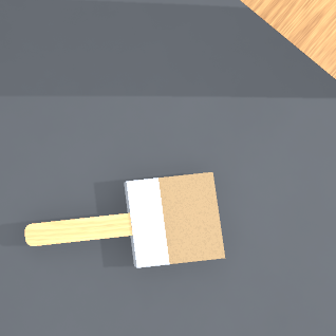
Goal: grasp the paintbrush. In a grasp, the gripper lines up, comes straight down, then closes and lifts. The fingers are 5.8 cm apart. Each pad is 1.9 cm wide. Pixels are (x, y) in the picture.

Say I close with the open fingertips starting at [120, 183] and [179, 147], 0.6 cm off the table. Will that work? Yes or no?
No
